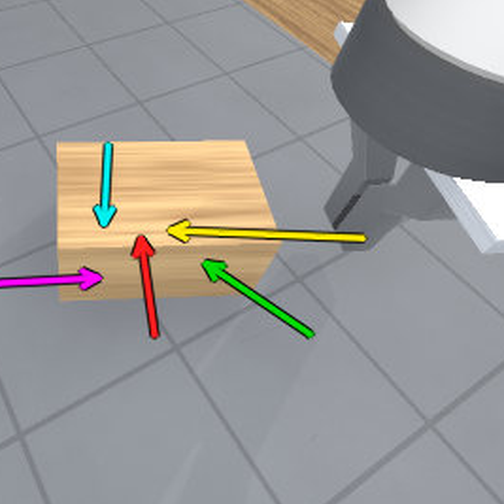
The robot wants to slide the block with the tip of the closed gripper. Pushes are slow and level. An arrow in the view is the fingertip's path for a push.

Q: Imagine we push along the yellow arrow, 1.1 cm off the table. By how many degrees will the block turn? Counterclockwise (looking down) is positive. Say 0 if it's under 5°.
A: 0
